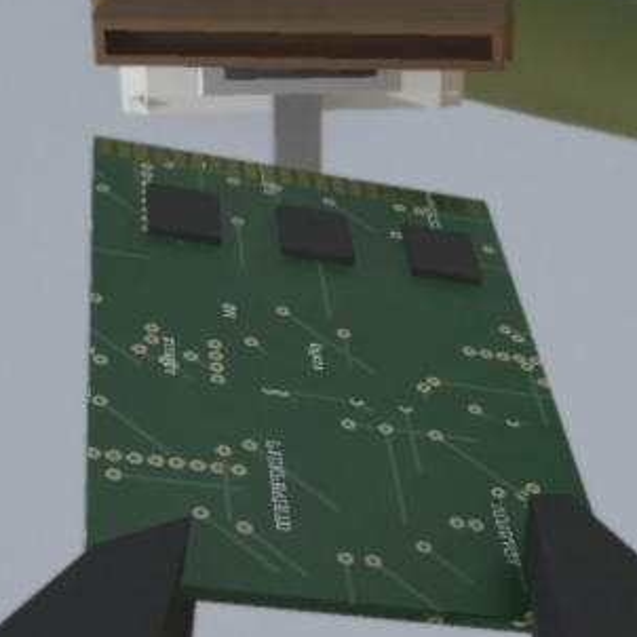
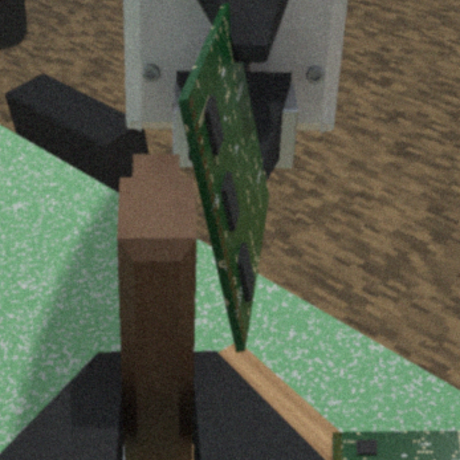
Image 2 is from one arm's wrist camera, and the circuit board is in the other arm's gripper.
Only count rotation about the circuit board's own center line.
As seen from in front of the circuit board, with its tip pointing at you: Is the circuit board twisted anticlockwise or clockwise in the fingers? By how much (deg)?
14° anticlockwise
